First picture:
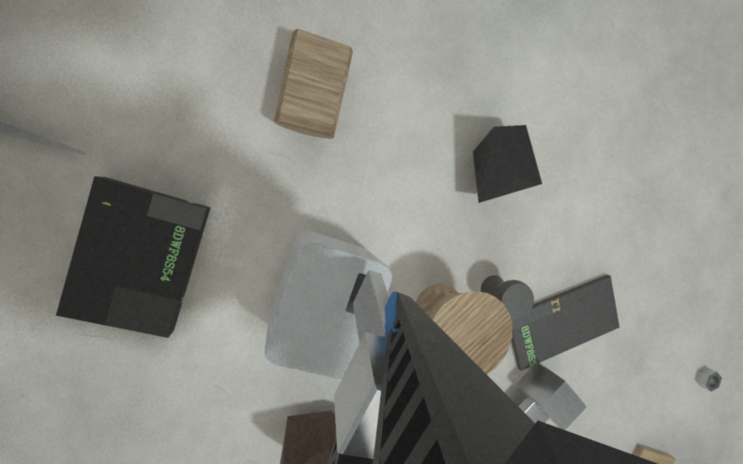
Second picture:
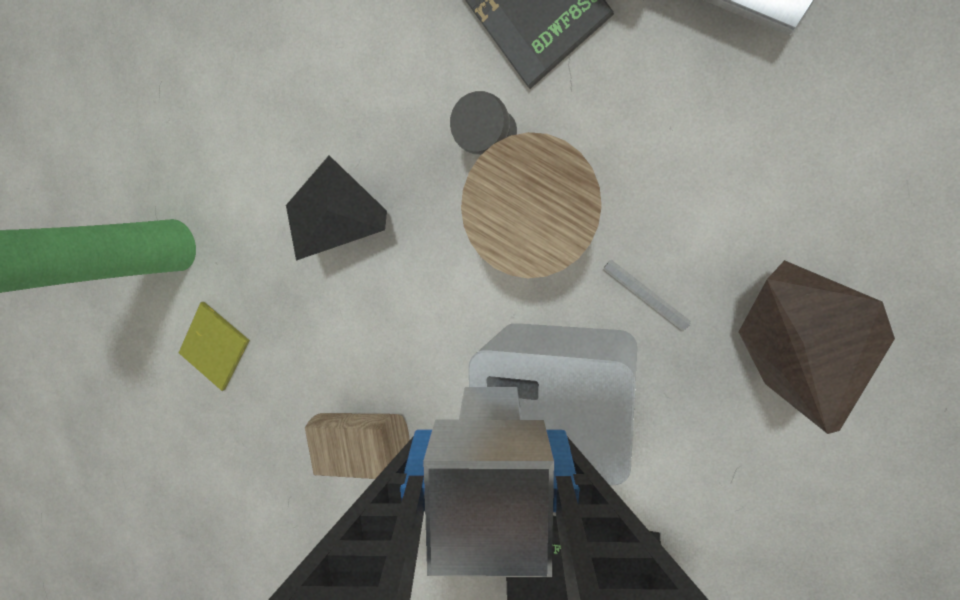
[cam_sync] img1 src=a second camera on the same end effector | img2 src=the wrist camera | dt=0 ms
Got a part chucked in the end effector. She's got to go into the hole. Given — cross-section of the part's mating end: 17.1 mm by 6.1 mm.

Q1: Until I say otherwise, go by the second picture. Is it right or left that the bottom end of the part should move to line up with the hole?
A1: right

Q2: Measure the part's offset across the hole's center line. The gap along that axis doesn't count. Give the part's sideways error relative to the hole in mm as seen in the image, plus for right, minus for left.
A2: -4.9 mm
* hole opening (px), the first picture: [359, 294]
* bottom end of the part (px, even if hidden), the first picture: [367, 288]
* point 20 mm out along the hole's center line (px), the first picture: [369, 309]
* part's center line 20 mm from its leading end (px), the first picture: [374, 318]
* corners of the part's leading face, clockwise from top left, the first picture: [369, 270], [380, 274], [365, 305], [354, 302]
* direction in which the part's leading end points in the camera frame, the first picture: [-0.14, -0.40, 0.90]
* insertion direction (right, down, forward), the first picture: [-0.23, -0.13, 0.96]
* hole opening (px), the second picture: [512, 388]
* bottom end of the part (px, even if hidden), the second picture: [490, 395]
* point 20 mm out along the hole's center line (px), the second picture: [494, 412]
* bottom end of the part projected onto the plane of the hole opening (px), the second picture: [498, 386]
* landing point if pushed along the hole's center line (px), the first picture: [363, 283]

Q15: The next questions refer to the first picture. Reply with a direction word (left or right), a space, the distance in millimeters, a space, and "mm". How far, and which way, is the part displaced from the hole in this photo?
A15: right 1.7 mm

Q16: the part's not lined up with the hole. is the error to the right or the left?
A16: to the right
